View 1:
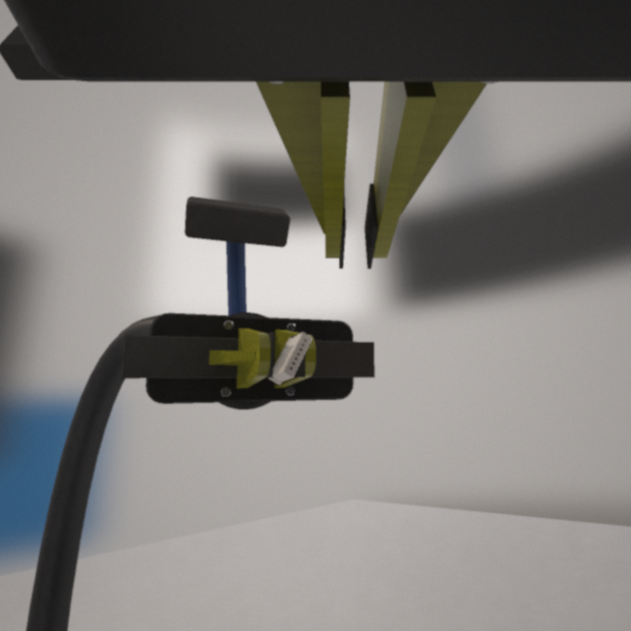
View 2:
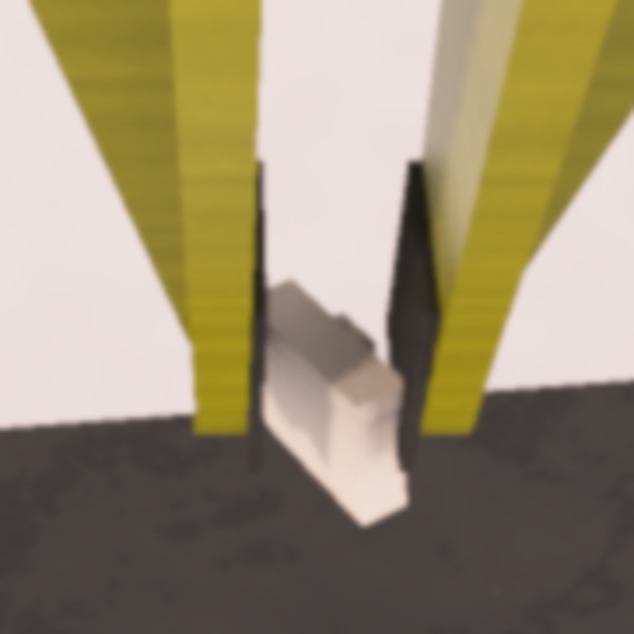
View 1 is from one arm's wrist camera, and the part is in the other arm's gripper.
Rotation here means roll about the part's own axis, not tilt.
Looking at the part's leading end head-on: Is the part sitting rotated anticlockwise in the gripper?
No
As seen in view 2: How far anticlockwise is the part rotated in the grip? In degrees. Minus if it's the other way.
29
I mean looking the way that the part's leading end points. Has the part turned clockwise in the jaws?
No
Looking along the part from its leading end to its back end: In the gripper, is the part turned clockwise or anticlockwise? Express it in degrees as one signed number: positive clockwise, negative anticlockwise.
29
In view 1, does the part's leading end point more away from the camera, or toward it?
Toward
